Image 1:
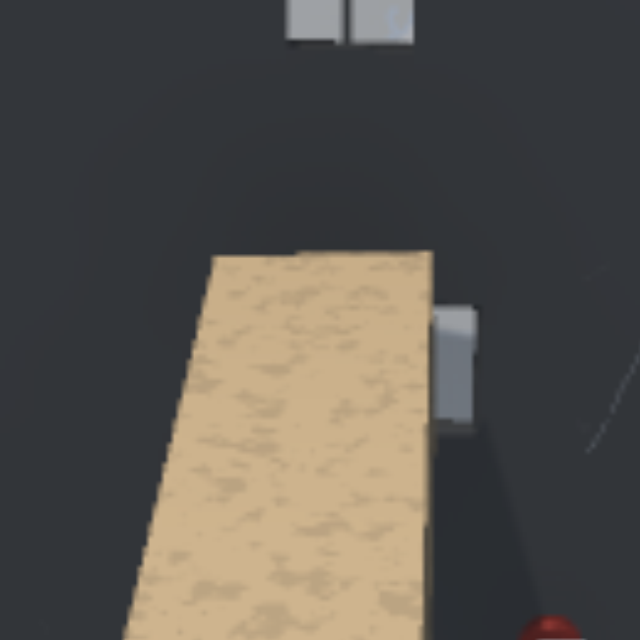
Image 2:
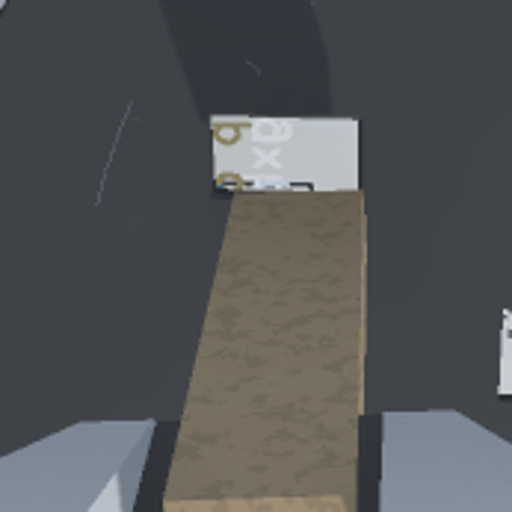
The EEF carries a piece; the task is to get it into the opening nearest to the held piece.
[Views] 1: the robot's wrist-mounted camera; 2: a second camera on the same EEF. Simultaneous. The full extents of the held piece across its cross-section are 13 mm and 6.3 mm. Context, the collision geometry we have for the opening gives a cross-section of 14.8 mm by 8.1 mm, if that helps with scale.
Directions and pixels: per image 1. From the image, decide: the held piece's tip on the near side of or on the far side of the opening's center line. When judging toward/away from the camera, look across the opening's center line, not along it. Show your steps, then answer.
Image 1: leading end at (327, 304), opening at (357, 370)
Image 2: leading end at (301, 220), opening at (285, 158)
Let g be the gap along the axis, d the offset away from image 1's camera, and s the offset to the right in image 1
s ≈ -2.2 mm
In image 1 it looks -3.8 mm out along the axis: 0.38 g + 0.93 d + 0.02 s = -3.8
In image 2 it looks 5.8 mm out along the axis: 0.33 g - 0.94 d + 0.06 s = 5.8
Solving: g = 3.0 mm, d = -5.3 mm
Answer: near side
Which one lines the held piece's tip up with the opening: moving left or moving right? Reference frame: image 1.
right
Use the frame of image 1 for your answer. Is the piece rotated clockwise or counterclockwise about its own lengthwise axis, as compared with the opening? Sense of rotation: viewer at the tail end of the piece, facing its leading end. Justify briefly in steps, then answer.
Across its leading end, its midline runs from (220, 306) to (433, 301)
Matched to the opening, that would run from (220, 301) to (433, 306)
So it's rolled about 3° counterclockwise
Answer: counterclockwise
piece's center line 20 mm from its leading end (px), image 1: (311, 436)
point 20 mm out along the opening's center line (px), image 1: (345, 504)
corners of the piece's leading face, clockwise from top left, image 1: (215, 256), (431, 252), (436, 350), (225, 355)
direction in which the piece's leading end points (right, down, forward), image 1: [-0.08, -0.54, 0.84]
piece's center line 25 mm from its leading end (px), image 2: (289, 324)
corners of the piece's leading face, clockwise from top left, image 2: (234, 192), (363, 189), (366, 248), (240, 251)
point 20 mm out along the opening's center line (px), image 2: (273, 231)
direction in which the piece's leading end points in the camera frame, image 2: [-0.08, -0.54, 0.84]
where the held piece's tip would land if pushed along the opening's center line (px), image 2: (302, 210)
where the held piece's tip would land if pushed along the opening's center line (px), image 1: (329, 286)
